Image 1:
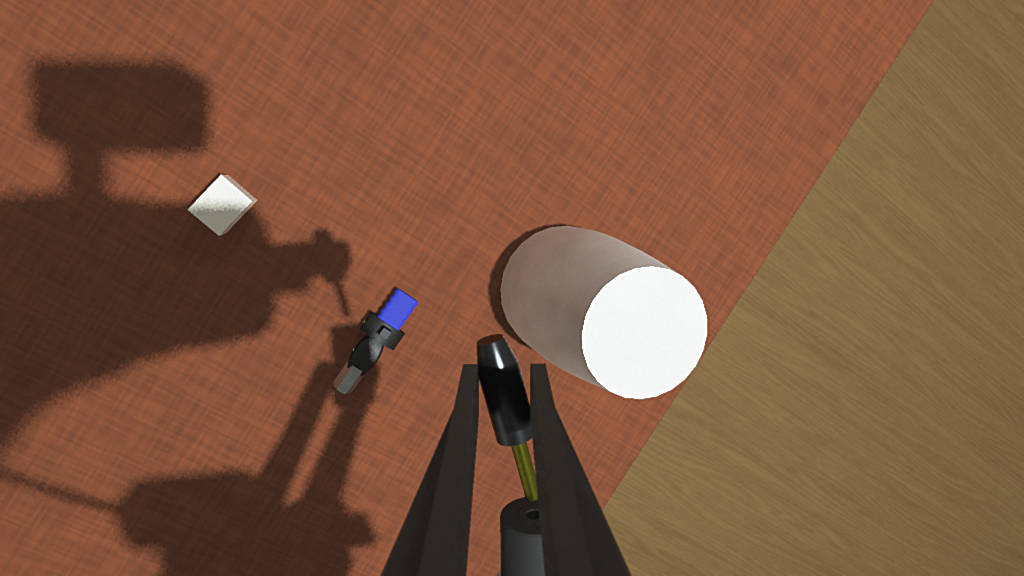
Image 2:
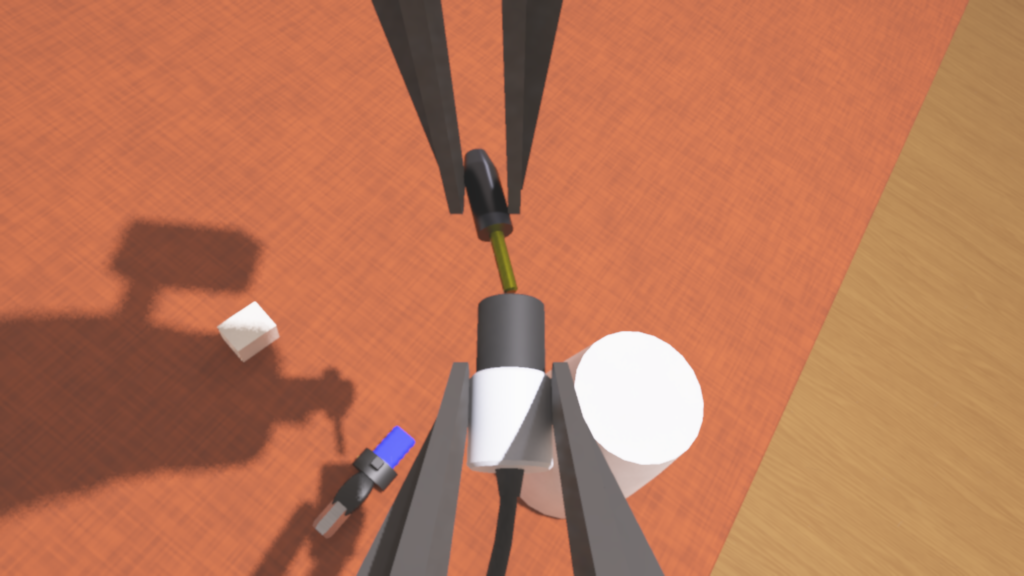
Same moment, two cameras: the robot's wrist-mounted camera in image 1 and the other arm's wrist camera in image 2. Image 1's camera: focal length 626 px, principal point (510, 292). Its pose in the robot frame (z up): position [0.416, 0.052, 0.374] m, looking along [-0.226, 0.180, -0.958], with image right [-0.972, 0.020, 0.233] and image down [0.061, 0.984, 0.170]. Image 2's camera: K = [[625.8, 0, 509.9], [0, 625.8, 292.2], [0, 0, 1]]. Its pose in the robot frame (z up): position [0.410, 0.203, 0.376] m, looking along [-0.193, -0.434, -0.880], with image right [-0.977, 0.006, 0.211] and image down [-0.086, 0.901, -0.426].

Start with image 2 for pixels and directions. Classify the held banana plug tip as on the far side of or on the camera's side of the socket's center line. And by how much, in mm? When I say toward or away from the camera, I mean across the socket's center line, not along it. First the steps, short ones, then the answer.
Image 2: leading end at (511, 292), socket at (511, 305)
Image 1: leading end at (533, 498), socket at (534, 514)
Let g be the gap along the axis, d the offset away from image 2's camera, and s the offset to the right in image 2
s ≈ 0.0 mm
In image 2 it looks 3.3 mm out along the axis: 0.94 g - 0.35 d = 3.3
In image 1 it looks 3.9 mm out along the axis: 0.83 g + 0.55 d + 0.04 s = 3.9
Solving: g = 3.9 mm, d = 1.1 mm
So: far side, 1.1 mm
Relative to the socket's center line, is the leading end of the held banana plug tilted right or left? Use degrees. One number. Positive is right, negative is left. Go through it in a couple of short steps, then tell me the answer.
Leading end at (511, 292)
30 mm back along its center line: (485, 195)
If it were straight, that would be at (512, 192)
The difference has a component of 26.0 px left
At about 3.58 px/mm, that's 26.0 / 3.58 = 7.3 mm
Its tail end leans asin(7.3 / 30) = 14° that way, so its leading end points right
So: 14
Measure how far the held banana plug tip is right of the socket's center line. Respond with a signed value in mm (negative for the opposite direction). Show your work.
Leading end at (511, 292), socket at (511, 305)
Gap along the axis ≈ 4.0 mm
Pushed straight in, it lands at (511, 306)
Its miss has a component of 0.1 px left
Scale that way ≈ 3.87 px/mm
Offset = 0.1 / 3.87 = 0.0 mm
So: 0.0
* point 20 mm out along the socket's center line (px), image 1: (534, 442)
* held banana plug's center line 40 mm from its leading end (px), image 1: (493, 353)
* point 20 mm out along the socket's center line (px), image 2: (511, 235)
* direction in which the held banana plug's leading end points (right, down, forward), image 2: [0.23, 0.90, -0.36]
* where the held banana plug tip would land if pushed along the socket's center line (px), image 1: (533, 511)
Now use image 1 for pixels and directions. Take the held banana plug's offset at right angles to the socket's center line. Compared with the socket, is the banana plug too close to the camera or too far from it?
Too far
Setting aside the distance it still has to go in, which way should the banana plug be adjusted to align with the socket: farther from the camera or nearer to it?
Nearer
